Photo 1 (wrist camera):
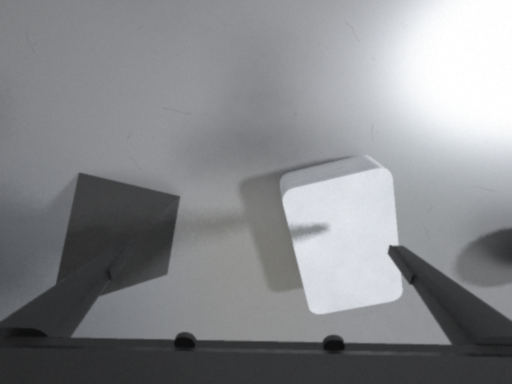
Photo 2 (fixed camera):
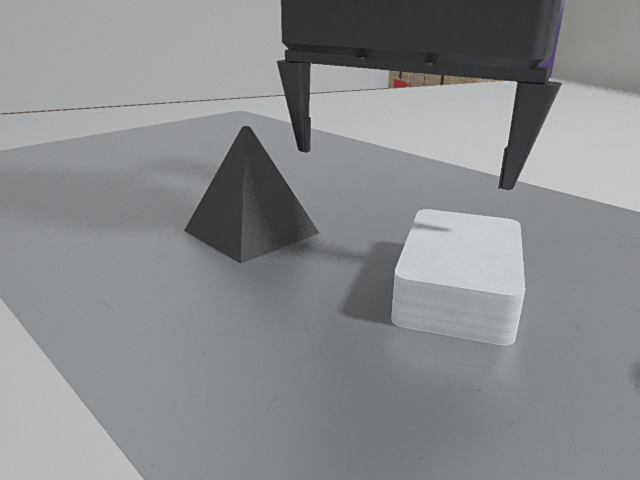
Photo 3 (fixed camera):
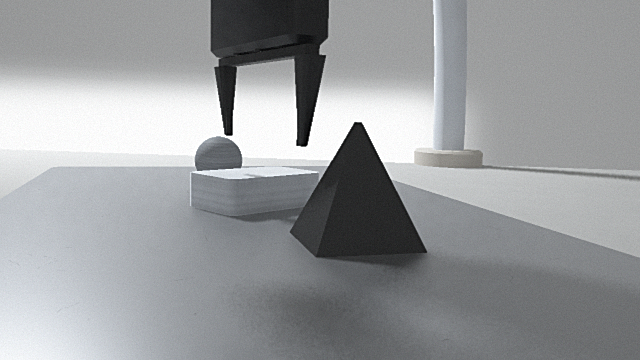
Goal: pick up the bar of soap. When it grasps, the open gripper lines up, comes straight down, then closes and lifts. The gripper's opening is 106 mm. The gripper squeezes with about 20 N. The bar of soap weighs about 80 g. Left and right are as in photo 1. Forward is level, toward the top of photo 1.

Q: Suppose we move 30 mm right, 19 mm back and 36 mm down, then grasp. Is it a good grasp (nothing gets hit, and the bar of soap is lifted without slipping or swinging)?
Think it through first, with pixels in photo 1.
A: Open fingertips: (219, 240) and (409, 243)
Their height above the table: 13 mm
Way in: clear.
The fingers overlap it by 10 mm from their tips.
Width at the pads: 53 mm
Once gripped, the pads press on it about 10° from head-on.
Weight: about 80 g
Center of mass: (340, 237), 2 mm horizontally from the middle of where it's gripped
The pads can hold that.
Answer: Yes
